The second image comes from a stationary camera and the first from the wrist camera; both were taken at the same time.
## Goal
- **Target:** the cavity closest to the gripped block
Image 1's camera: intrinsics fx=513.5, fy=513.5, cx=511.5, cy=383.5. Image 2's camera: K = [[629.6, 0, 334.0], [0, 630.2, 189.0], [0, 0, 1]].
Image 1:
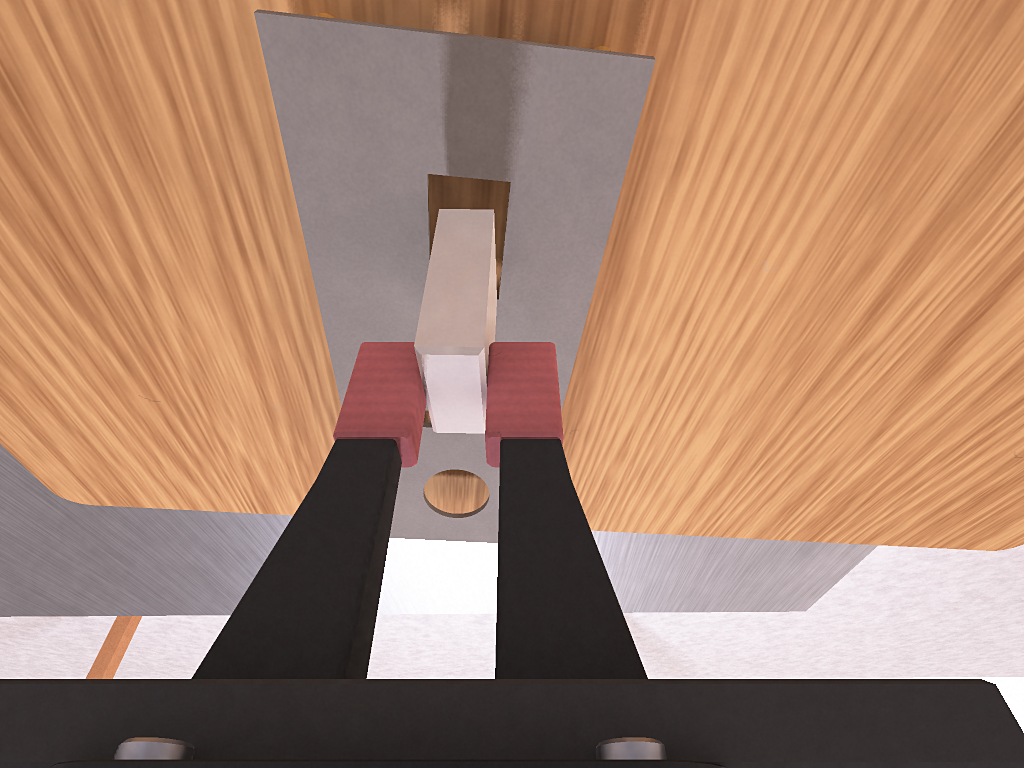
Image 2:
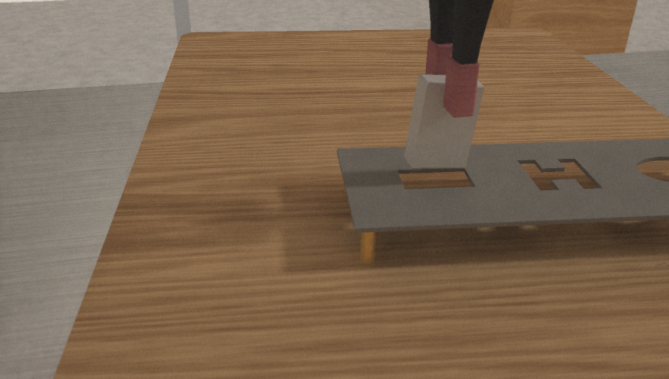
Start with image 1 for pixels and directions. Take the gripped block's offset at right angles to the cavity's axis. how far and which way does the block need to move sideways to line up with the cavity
1.1 mm left
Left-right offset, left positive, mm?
-1.1 mm
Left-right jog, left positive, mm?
1.1 mm
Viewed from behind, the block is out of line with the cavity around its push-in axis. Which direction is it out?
Counterclockwise
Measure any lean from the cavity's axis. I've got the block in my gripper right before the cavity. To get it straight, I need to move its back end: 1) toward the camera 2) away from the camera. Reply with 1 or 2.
1
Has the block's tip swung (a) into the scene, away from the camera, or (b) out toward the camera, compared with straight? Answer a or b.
b
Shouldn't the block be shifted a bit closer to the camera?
No
